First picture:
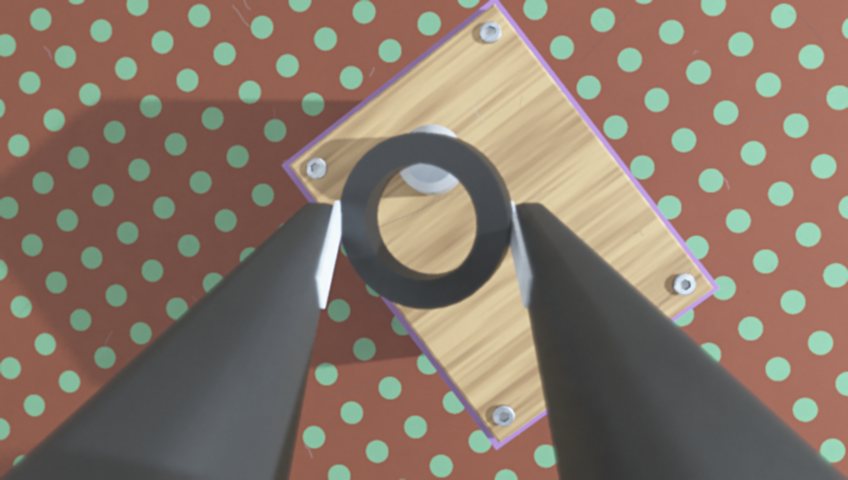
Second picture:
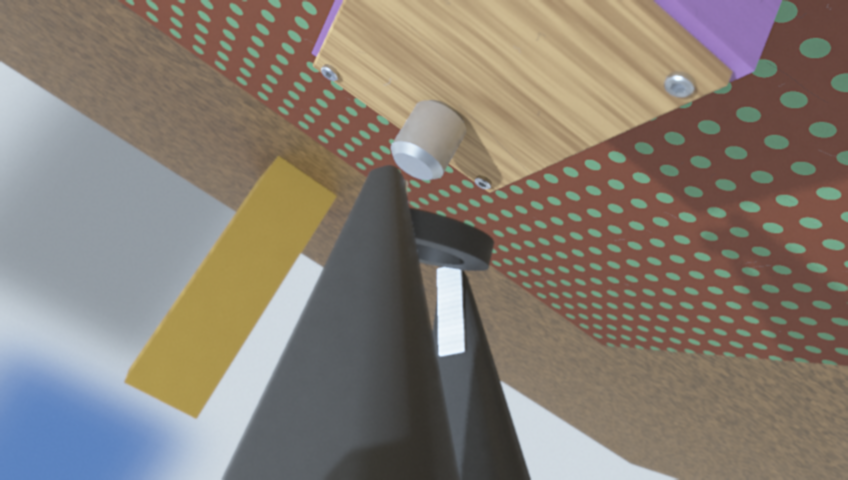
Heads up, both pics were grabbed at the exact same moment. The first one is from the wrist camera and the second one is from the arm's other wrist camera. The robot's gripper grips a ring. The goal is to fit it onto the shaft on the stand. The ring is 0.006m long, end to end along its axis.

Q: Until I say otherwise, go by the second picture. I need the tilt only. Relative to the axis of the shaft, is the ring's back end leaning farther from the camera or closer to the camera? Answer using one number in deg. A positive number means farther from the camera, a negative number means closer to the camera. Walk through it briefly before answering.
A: Leading end at (425, 226)
10 mm back along its center line: (415, 267)
If it were straight, that would be at (405, 262)
The difference has a component of 1.3 px farther from the camera
At about 1.14 px/mm, that's 1.3 / 1.14 = 1.1 mm
Its back end leans asin(1.1 / 10) = 6° that way, so its leading end points closer to the camera
=> 6

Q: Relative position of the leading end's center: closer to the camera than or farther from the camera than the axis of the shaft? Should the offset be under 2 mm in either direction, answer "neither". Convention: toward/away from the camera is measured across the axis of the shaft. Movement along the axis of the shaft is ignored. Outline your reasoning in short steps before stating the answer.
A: Leading end at (425, 226), shaft at (413, 166)
Gap along the axis ≈ 16.2 mm
Pushed straight on, it lands at (455, 172)
Its miss has a component of 16.0 px closer to the camera
Scale that way ≈ 1.63 px/mm
Offset = 16.0 / 1.63 = 9.8 mm
=> closer

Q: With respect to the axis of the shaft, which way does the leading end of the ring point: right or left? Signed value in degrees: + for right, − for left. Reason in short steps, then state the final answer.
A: Leading end at (425, 226)
10 mm back along its center line: (415, 267)
If it were straight, that would be at (405, 262)
The difference has a component of 11.3 px right
At about 4.26 px/mm, that's 11.3 / 4.26 = 2.7 mm
Its back end leans asin(2.7 / 10) = 16° that way, so its leading end points left
=> -16

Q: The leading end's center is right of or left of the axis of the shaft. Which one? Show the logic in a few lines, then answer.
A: Leading end at (425, 226), shaft at (413, 166)
Gap along the axis ≈ 16.2 mm
Pushed straight on, it lands at (455, 172)
Its miss has a component of 39.7 px right
Scale that way ≈ 3.94 px/mm
Offset = 39.7 / 3.94 = 10.1 mm
=> right
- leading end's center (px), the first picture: (429, 218)
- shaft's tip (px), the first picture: (430, 157)
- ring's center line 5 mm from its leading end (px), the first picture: (421, 222)
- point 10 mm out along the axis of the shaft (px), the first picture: (427, 151)
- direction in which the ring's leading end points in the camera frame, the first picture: [0.32, -0.15, 0.94]
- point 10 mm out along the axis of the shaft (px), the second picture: (395, 197)
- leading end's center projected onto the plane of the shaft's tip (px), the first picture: (433, 219)

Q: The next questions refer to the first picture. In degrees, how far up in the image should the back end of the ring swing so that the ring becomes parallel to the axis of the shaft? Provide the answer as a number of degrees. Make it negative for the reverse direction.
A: 7

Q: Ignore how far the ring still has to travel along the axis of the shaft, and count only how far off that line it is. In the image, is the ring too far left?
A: No

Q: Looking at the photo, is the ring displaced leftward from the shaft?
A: No

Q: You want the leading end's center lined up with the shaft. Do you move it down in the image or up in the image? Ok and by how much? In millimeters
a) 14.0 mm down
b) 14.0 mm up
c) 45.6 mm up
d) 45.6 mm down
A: b

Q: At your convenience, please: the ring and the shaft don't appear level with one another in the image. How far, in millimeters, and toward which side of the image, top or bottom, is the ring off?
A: Toward the bottom, 14.0 mm

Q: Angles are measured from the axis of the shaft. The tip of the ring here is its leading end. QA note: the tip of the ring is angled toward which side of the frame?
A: Right
